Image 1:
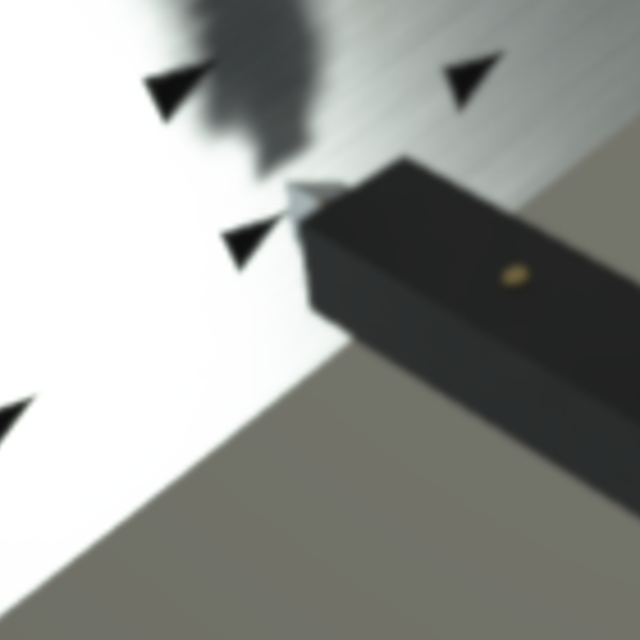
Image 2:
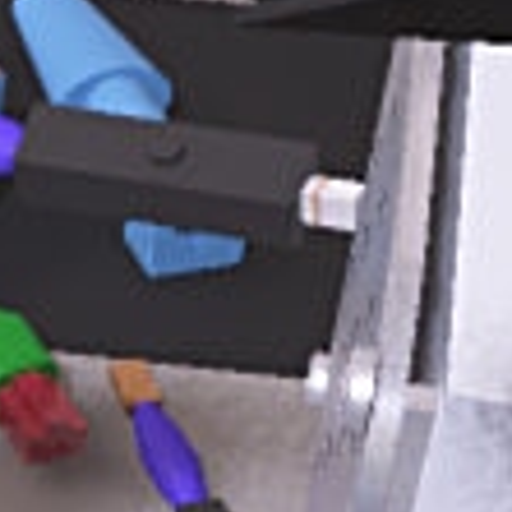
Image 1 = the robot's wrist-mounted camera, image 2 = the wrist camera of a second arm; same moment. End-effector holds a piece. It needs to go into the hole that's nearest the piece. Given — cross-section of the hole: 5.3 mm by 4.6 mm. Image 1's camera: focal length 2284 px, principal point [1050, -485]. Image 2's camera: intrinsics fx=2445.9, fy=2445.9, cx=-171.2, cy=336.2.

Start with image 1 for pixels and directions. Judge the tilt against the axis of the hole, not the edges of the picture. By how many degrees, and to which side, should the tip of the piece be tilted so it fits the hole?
12° to the right
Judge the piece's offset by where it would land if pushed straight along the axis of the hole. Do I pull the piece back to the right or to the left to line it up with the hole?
left
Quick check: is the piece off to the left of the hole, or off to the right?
It's off to the right.
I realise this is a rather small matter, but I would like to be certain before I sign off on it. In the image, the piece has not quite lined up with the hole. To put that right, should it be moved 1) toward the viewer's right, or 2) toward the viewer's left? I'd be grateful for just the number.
2
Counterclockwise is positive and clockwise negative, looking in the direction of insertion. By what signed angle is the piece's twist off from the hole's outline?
-17°
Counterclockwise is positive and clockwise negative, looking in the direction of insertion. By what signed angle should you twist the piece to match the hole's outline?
+17°
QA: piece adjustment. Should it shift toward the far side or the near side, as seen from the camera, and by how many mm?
Far side, 1.9 mm
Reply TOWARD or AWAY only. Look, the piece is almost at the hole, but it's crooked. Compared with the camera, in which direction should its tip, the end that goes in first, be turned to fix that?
TOWARD
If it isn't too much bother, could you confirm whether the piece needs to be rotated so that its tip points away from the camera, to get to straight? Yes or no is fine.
No
